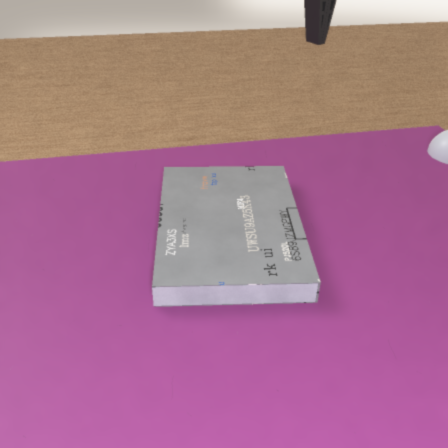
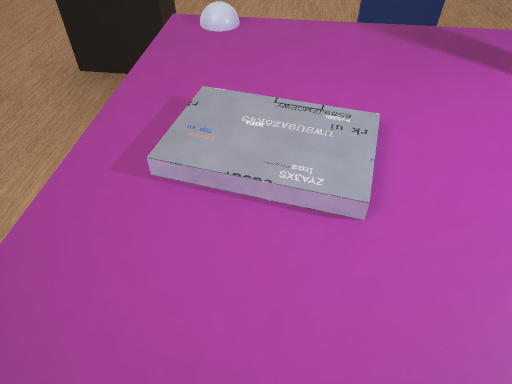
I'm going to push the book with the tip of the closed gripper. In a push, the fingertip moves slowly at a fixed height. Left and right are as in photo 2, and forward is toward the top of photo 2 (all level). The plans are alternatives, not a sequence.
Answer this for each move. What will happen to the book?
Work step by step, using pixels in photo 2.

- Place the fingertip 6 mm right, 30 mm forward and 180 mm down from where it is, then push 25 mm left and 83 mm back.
Center of mass: (271, 142)
Path: (290, 95) to (272, 136)
Looking along the push, its line passes 1 mm right of the center of mass.
That leaves almost no lever to turn it.
Answer: It slides along with almost no turn.

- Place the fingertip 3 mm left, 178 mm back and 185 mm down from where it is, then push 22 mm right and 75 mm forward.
Center of mass: (271, 142)
Path: (295, 229) to (312, 170)
Looking along the push, its line passes 50 mm right of the center of mass.
Pushing on the right turns it counterclockwise.
Answer: It slides, and turns counterclockwise by about 20° (seen from above).

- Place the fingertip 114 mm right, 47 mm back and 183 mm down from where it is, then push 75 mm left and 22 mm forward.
Center of mass: (271, 142)
Path: (394, 135) to (322, 123)
Looking along the push, its line passes 54 mm right of the center of mass.
Pushing on the right turns it counterclockwise.
Answer: It slides, and turns counterclockwise by about 15° (seen from above).

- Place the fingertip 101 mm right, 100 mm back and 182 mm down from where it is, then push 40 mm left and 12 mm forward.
Center of mass: (271, 142)
Path: (396, 166) to (352, 158)
Looking along the push, its line passes 1 mm left of the center of mass.
That leaves almost no lever to turn it.
Answer: It slides along with almost no turn.

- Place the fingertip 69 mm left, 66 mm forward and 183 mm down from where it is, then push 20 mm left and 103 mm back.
Center of mass: (271, 142)
Path: (230, 82) to (208, 129)
Looking along the push, its line passes 72 mm right of the center of mass.
Pushing on the right turns it counterclockwise.
Answer: It slides, and turns counterclockwise by about 25° (seen from above).

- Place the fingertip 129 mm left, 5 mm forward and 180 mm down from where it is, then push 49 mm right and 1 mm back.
Center of mass: (271, 142)
Path: (177, 106) to (219, 107)
Looking along the push, its line passes 66 mm left of the center of mass.
Pushing on the left turns it clockwise.
Answer: It slides, and turns clockwise by about 10° (seen from above).

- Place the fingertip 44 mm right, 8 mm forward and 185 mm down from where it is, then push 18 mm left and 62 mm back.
Center of mass: (271, 142)
Path: (324, 108) to (314, 139)
Looking along the push, its line passes 42 mm left of the center of mass.
Pushing on the left turns it clockwise.
Answer: It slides, and turns clockwise by about 20° (seen from above).

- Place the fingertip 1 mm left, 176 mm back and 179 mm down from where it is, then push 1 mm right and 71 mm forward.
Center of mass: (271, 142)
Path: (299, 222) to (293, 166)
Looking along the push, its line passes 21 mm right of the center of mass.
Pushing on the right turns it counterclockwise.
Answer: It slides, and turns counterclockwise by about 10° (seen from above).
